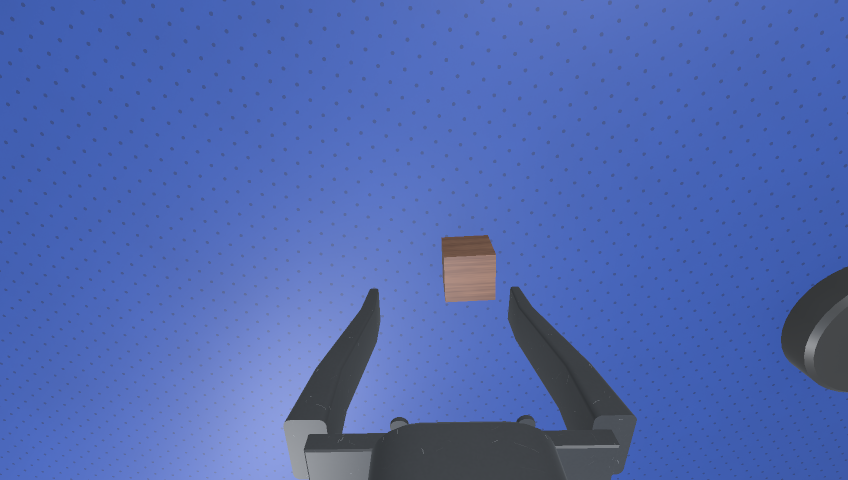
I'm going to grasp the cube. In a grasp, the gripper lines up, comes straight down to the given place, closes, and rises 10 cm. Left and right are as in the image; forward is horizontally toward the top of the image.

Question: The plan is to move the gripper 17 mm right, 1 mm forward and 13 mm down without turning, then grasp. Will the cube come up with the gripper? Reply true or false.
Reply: false

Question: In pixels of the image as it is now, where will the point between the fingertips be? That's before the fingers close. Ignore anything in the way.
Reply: (475, 289)

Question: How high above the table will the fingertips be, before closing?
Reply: 38 mm

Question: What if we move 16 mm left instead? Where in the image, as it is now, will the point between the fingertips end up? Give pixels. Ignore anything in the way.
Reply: (410, 304)
